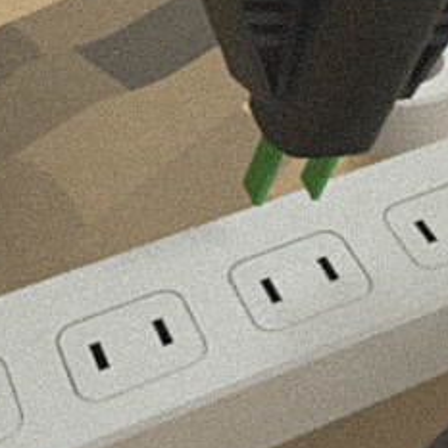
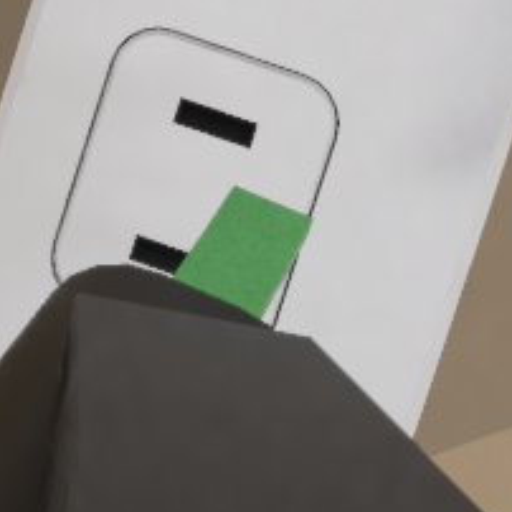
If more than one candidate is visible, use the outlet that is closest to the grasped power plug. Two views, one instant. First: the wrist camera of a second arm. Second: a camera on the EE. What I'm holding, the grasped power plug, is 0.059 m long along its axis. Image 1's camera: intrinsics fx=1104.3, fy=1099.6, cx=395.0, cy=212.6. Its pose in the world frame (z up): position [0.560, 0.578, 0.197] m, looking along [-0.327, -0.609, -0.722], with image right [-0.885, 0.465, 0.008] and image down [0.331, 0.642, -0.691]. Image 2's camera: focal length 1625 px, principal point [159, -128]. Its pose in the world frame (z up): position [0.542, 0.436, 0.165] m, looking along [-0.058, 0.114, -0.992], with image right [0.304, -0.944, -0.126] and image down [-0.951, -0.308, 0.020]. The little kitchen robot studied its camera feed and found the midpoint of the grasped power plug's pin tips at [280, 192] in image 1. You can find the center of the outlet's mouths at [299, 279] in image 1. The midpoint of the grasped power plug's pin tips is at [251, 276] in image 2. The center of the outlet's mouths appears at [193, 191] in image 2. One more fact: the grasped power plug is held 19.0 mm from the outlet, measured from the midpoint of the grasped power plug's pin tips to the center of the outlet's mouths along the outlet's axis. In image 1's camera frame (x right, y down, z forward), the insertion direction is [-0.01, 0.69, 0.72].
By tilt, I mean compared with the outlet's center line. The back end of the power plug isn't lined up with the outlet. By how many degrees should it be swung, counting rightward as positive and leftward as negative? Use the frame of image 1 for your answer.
-21.3°

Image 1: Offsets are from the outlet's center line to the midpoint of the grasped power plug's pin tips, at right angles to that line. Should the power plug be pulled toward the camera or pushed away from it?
pulled

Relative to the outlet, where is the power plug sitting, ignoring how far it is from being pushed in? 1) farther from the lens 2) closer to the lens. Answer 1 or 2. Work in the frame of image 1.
1

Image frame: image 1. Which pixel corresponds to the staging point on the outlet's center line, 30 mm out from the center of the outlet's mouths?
[290, 174]

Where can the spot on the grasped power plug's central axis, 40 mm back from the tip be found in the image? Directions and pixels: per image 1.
[350, 35]

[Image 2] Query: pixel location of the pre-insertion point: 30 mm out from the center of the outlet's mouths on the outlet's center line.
[147, 285]

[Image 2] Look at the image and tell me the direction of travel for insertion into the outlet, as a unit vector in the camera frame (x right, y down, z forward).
[0.13, -0.02, 0.99]

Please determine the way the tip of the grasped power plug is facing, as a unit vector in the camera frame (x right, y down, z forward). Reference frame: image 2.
[0.35, -0.29, 0.89]

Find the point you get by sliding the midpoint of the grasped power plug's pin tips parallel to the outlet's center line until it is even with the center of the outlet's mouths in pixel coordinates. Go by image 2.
[267, 218]

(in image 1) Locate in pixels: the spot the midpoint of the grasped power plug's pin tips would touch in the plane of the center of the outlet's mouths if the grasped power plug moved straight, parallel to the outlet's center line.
[286, 257]

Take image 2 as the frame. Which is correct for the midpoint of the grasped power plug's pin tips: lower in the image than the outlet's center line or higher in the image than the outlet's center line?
lower

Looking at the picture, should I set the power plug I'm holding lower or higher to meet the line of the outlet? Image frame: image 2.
higher
